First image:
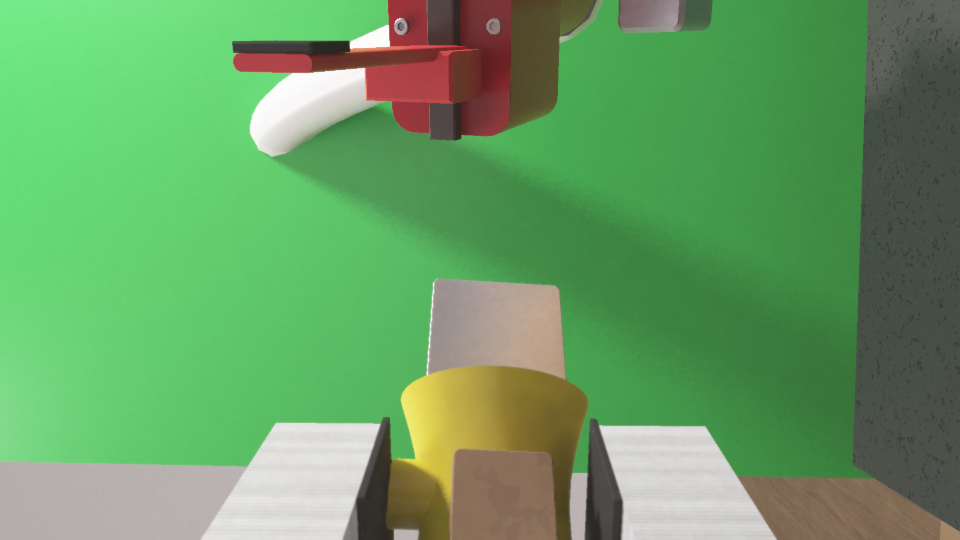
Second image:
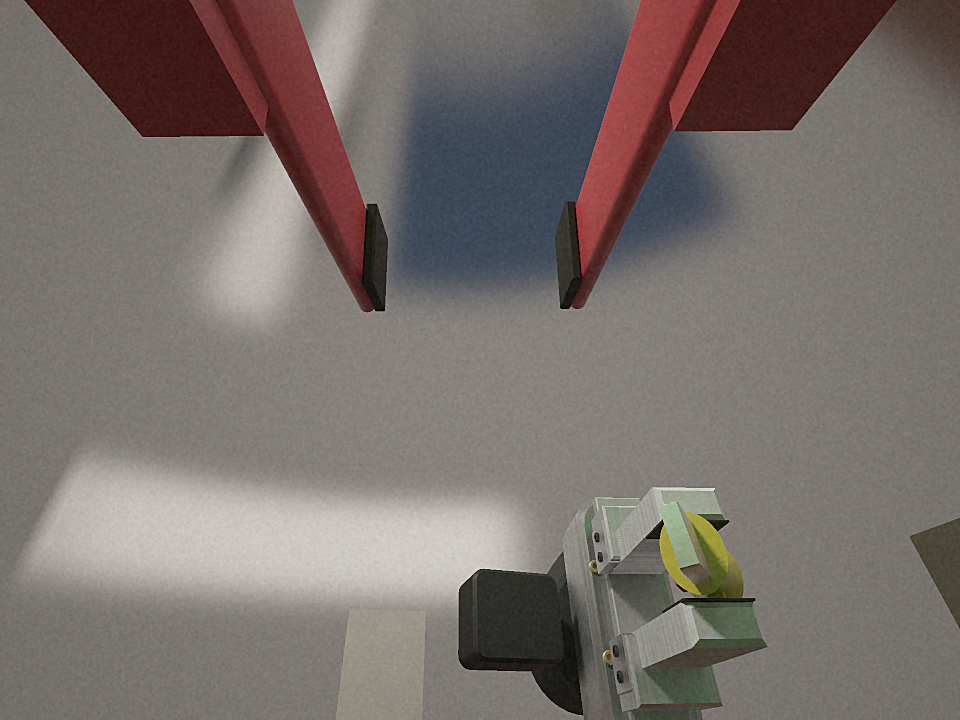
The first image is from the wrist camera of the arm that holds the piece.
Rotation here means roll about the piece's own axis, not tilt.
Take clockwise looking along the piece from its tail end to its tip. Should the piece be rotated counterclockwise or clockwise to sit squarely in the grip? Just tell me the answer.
counterclockwise
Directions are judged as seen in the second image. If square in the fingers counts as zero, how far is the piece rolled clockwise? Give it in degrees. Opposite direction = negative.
-5.0
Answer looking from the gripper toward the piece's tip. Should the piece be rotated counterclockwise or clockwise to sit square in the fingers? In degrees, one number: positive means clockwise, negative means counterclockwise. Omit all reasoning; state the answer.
-5.0
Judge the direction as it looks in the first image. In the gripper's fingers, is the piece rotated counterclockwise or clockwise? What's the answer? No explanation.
clockwise
